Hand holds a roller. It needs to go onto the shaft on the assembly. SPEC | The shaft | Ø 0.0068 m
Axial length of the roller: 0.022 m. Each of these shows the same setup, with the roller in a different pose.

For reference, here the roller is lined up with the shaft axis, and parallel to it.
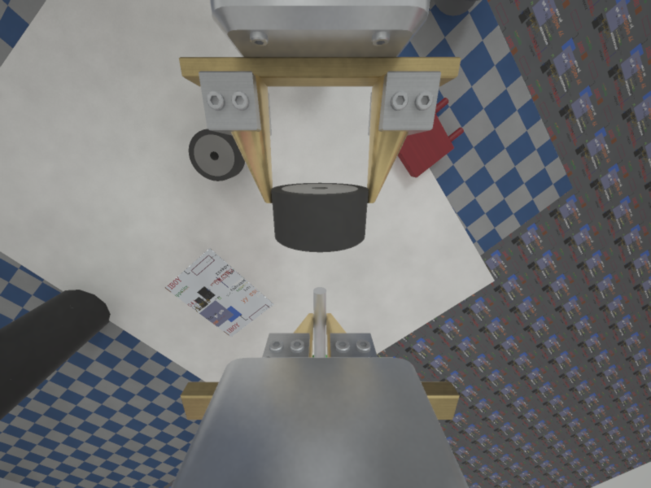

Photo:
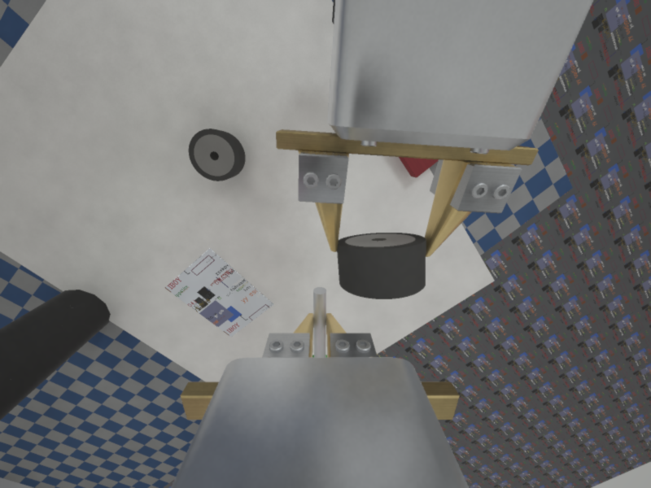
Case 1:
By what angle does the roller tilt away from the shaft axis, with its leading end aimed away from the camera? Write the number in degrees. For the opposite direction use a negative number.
-9
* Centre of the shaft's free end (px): (319, 290)
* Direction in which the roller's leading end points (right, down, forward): [0.08, 0.98, 0.19]
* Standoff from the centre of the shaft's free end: 5.2 mm

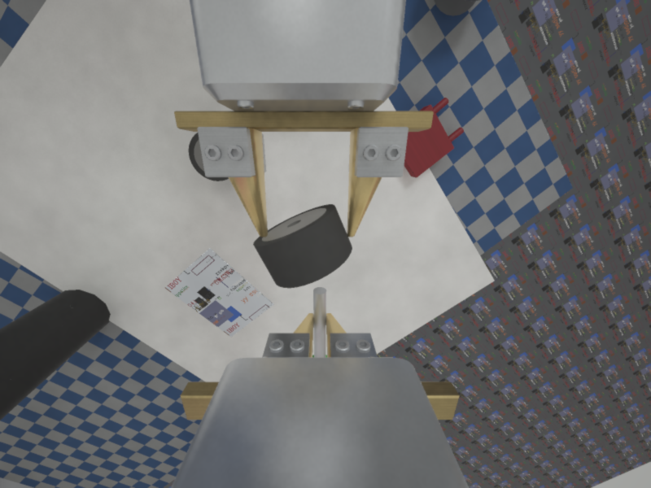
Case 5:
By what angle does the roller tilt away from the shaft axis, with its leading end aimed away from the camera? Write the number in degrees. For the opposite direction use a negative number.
-2
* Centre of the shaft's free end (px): (319, 290)
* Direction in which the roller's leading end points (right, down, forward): [0.40, 0.86, 0.30]
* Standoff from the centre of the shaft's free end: 15.1 mm

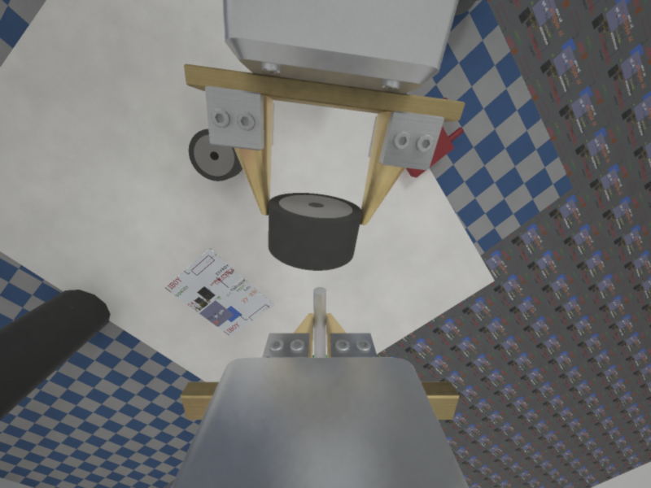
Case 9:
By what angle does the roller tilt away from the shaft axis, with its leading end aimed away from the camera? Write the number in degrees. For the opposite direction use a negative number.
5
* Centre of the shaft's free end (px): (319, 290)
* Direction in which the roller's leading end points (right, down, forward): [-0.11, 0.89, 0.44]
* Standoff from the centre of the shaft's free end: 22.4 mm

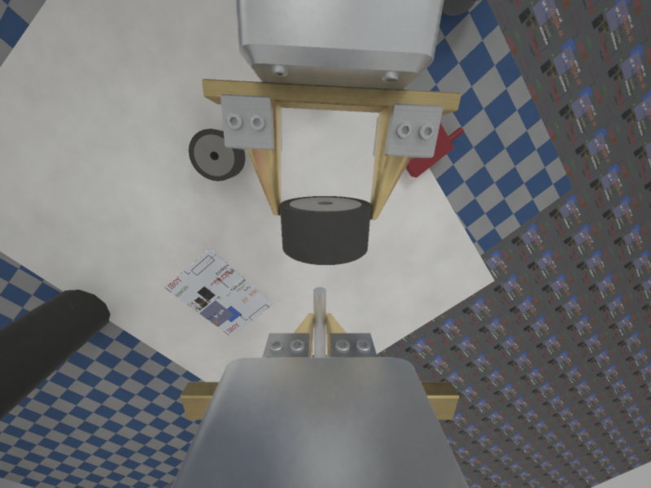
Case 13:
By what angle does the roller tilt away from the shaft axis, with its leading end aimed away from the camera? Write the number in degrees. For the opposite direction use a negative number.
0
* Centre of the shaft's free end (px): (319, 290)
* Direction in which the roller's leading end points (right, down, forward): [0.00, 0.94, 0.35]
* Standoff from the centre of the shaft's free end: 22.3 mm

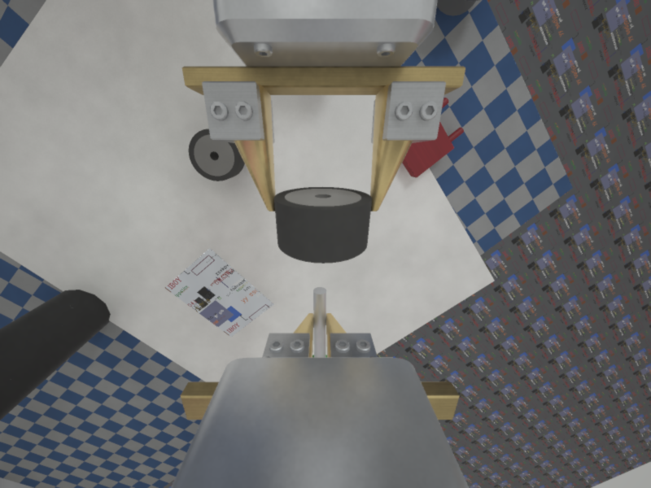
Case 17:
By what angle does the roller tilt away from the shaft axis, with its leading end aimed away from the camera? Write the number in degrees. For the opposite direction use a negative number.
4
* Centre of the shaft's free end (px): (319, 290)
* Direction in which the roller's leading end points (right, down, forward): [0.00, 0.91, 0.41]
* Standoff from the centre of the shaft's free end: 26.5 mm

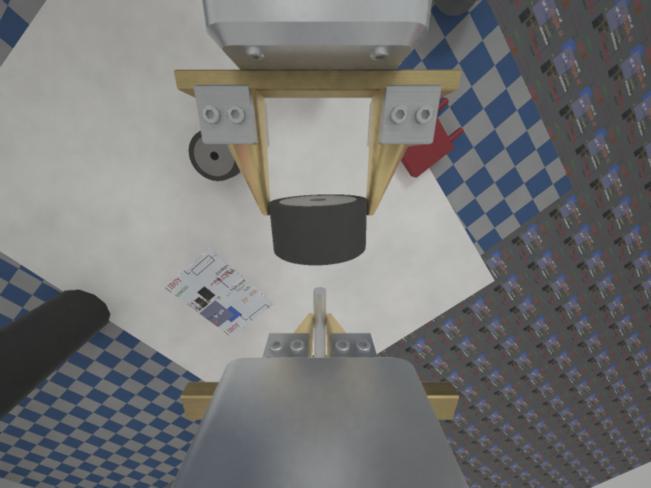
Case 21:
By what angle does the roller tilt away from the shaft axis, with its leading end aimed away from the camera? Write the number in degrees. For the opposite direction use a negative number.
-3
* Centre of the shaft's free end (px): (319, 290)
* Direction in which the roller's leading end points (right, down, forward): [0.04, 0.95, 0.31]
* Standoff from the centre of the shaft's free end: 25.1 mm

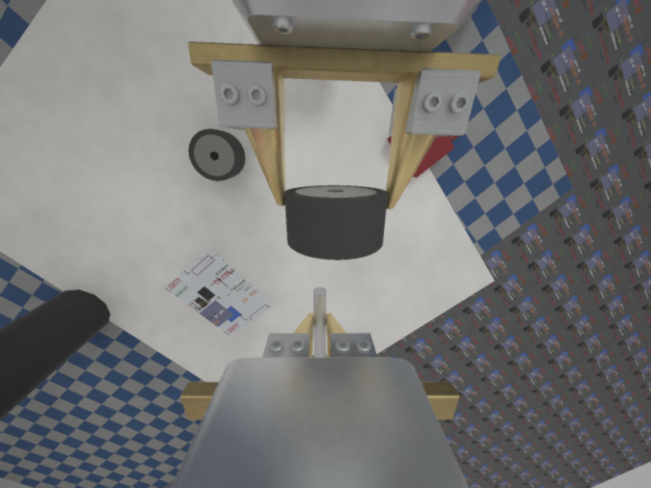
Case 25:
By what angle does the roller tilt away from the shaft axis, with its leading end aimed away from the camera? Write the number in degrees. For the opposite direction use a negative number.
0
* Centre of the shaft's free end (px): (319, 290)
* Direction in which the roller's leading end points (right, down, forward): [0.00, 0.94, 0.35]
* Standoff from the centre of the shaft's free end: 29.2 mm
